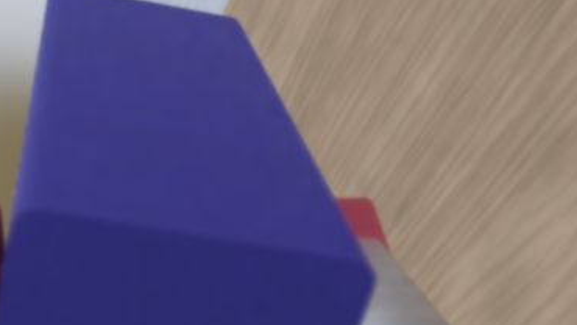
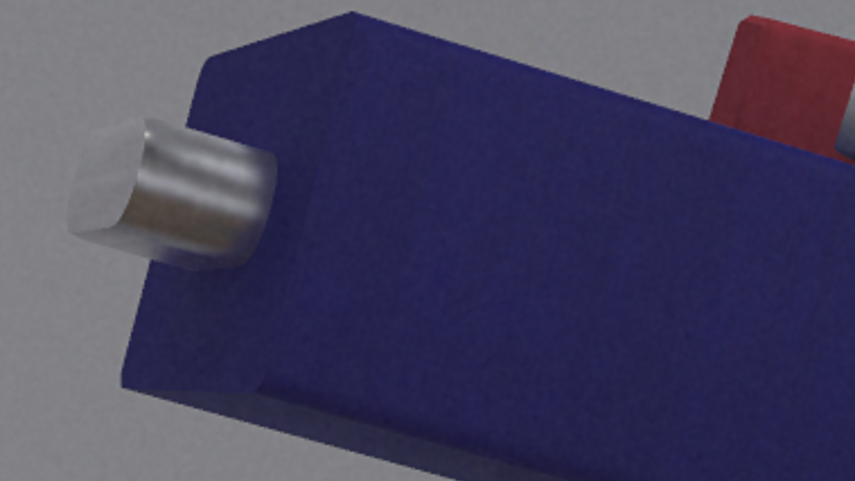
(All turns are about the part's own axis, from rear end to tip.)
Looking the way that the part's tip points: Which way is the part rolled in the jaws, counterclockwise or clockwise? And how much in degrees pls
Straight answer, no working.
clockwise, 12 degrees
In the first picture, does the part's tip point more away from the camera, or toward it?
away
